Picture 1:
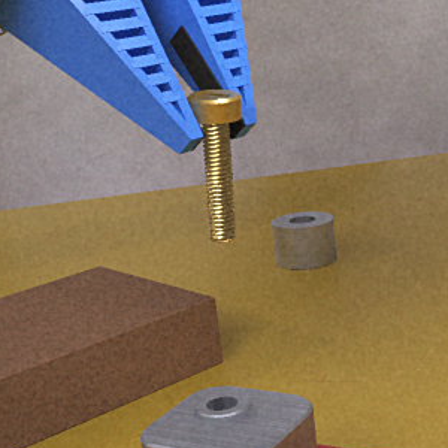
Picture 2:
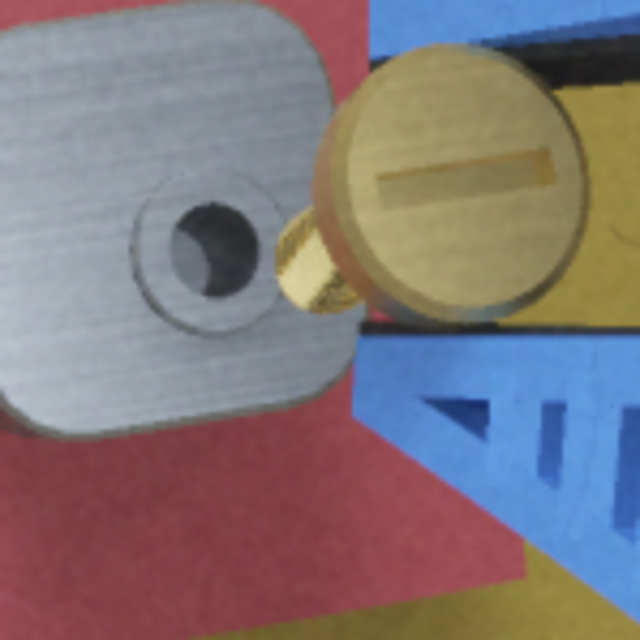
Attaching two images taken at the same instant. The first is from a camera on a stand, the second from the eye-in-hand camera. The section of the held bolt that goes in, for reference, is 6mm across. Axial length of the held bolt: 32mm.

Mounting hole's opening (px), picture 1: x=222, y=403
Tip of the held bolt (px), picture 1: x=223, y=238
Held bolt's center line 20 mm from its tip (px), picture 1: x=217, y=148
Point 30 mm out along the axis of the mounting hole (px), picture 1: x=205, y=279
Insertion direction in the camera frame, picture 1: [0.08, 0.94, 0.33]
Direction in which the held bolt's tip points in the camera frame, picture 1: [0.02, 0.92, 0.40]
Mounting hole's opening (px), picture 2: x=215, y=250
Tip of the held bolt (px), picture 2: x=322, y=263
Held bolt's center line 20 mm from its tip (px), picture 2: x=402, y=216
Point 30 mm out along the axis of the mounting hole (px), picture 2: x=321, y=205
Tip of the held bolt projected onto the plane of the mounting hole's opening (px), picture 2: x=184, y=306
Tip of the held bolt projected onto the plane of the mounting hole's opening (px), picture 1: x=242, y=398
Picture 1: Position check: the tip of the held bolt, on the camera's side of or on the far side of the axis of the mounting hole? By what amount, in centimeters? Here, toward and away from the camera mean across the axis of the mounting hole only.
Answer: 0.14 cm to the far side
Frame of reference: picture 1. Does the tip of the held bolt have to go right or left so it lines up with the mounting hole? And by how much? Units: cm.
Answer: 0.49 cm left
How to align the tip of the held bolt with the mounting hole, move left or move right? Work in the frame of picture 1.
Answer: Left
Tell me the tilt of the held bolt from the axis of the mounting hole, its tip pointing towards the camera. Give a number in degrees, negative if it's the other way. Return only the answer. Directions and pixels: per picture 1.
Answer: -4
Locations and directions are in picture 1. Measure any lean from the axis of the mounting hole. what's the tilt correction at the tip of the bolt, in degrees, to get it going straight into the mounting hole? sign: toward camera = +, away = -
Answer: +4°
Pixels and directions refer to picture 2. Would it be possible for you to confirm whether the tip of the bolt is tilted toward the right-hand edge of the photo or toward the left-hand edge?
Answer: It is tilted toward the right-hand edge.
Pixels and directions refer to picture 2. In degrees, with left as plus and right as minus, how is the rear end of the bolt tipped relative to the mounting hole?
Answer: +5°
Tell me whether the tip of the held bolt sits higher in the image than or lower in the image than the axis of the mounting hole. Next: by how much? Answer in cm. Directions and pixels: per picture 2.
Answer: 0.43 cm lower
